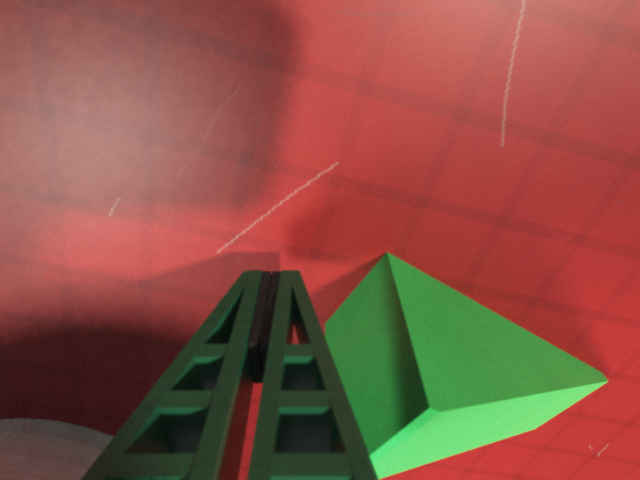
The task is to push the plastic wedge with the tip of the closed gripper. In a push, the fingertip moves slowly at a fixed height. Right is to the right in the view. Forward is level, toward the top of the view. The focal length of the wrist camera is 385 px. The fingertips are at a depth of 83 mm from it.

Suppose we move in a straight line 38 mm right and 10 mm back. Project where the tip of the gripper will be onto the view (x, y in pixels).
(441, 323)

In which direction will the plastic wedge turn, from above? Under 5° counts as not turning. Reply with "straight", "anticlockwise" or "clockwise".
clockwise

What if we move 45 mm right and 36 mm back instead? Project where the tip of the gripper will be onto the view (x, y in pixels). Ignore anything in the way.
(453, 396)

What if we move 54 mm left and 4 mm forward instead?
(16, 273)

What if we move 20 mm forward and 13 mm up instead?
(256, 240)
